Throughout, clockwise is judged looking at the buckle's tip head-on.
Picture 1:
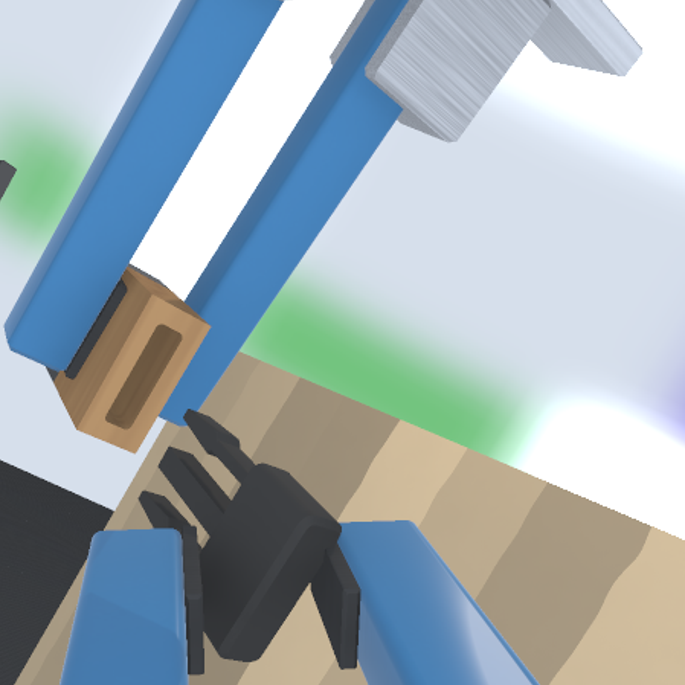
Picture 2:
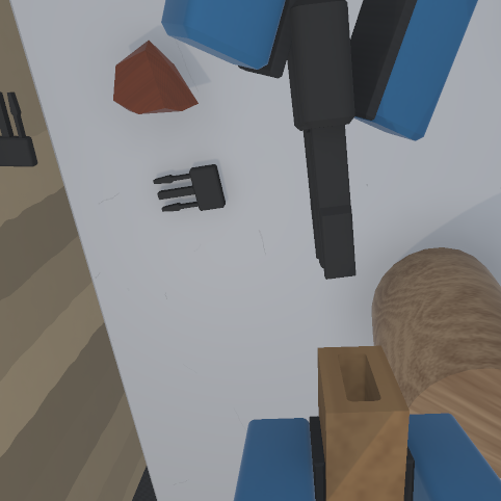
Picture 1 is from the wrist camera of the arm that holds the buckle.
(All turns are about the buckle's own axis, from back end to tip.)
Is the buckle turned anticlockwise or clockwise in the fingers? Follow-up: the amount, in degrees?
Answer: anticlockwise, 32 degrees
